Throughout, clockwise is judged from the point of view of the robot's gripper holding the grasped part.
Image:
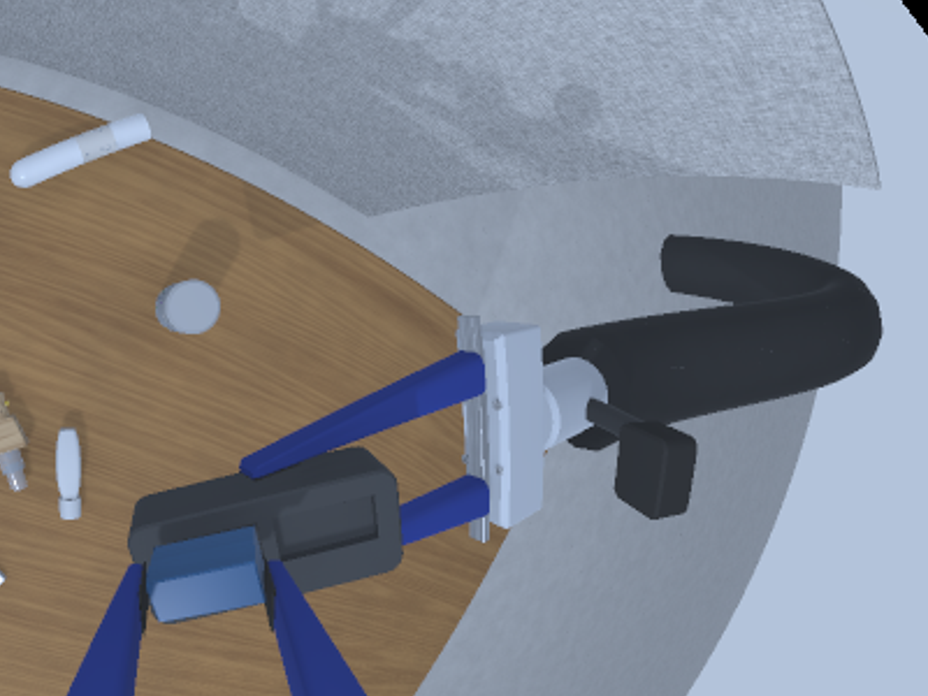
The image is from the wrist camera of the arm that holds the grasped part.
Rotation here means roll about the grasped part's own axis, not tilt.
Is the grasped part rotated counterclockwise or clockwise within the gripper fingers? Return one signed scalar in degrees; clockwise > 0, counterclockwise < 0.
-14.8
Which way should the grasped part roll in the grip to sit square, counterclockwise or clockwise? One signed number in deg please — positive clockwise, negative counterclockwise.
14.8
